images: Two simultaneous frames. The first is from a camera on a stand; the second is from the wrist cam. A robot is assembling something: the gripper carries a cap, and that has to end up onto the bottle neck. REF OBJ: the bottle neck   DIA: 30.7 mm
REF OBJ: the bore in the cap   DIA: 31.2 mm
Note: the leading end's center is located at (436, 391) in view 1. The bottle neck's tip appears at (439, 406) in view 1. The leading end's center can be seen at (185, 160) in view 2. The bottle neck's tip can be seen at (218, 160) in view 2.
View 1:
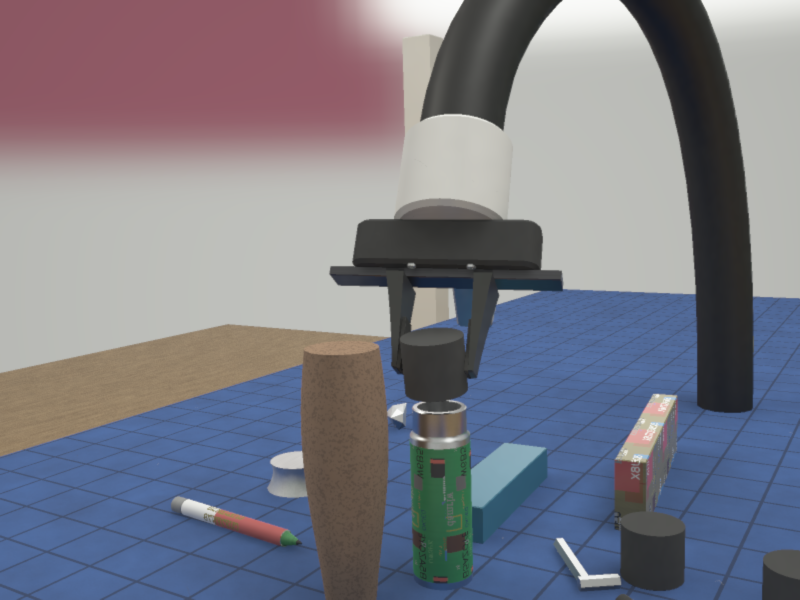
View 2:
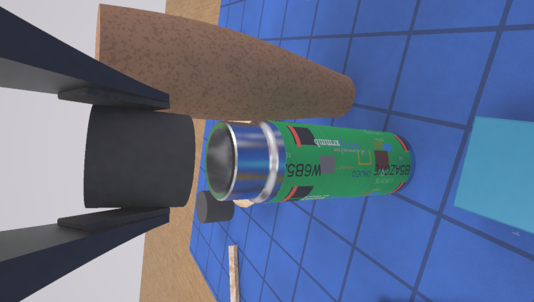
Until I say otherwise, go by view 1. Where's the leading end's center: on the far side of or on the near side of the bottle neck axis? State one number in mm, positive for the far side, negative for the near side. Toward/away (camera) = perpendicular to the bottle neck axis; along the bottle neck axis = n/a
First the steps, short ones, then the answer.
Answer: View 1: leading end at (436, 391), bottle neck at (439, 406)
View 2: leading end at (185, 160), bottle neck at (218, 160)
Let g be the gap along the axis, d the offset away from view 1's camera, and s the offset to the right in view 1
s ≈ -1.2 mm
In view 1 it looks 8.5 mm out along the axis: 0.97 g + 0.26 d = 8.5
In view 2 it looks 12.5 mm out along the axis: 0.92 g - 0.38 d - 0.08 s = 12.5
Solving: g = 10.6 mm, d = -6.9 mm
Answer: -6.9
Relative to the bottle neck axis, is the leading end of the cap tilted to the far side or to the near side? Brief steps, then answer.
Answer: If it were straight, the cap would be seen about 76° from end-on
It's seen about 70° from end-on
Its tail end leans 76 - 70 = 6° to the near side, so its leading end points to the far side
Answer: far side
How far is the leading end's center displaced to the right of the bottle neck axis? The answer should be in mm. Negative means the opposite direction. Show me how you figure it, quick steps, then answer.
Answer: Leading end at (436, 391), bottle neck at (439, 406)
Gap along the axis ≈ 10.6 mm
Pushed straight on, it lands at (437, 409)
Its miss has a component of 2.2 px left
Scale that way ≈ 1.79 px/mm
Offset = 2.2 / 1.79 = 1.2 mm
Answer: -1.2
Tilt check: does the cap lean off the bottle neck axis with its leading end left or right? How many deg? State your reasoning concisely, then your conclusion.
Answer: Leading end at (436, 391)
30 mm back along its center line: (431, 339)
If it were straight, that would be at (435, 337)
The difference has a component of 3.4 px left
At about 1.83 px/mm, that's 3.4 / 1.83 = 1.9 mm
Its tail end leans asin(1.9 / 30) = 4° that way, so its leading end points right
Answer: right, 4°
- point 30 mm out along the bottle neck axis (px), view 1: (437, 354)
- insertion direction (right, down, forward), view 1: [0.03, 0.99, 0.13]
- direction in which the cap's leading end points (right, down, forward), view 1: [0.10, 0.97, 0.22]
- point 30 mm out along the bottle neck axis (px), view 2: (133, 159)
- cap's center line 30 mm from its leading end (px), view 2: (95, 156)
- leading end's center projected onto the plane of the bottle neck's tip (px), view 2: (211, 161)
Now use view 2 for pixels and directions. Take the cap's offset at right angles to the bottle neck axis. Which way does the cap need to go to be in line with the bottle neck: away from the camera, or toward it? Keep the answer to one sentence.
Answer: It needs to go toward the camera.
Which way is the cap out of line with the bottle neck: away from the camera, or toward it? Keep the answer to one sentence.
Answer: It is out of line away from the camera.
